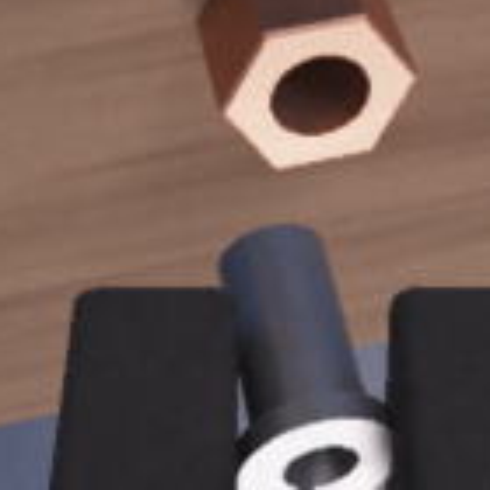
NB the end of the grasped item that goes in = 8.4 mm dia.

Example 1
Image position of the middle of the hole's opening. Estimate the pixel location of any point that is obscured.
[320, 95]

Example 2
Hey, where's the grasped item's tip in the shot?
[271, 258]

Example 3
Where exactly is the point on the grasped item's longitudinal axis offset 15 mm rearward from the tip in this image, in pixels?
[317, 451]

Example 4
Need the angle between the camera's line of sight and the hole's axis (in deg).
44°

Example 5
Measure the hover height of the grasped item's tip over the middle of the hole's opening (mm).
14 mm

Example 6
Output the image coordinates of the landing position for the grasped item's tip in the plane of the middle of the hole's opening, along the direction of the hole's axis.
[235, 125]

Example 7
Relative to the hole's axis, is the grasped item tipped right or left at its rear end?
Left

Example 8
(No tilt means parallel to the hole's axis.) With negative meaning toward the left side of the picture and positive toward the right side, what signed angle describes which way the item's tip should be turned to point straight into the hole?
-2°

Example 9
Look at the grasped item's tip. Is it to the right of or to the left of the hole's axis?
Left

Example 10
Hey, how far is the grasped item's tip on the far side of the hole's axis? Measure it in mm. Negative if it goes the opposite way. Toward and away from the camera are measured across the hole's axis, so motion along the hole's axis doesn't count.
0

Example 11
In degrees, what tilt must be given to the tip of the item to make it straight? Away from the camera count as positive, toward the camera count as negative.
+9°

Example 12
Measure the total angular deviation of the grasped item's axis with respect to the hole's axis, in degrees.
9°
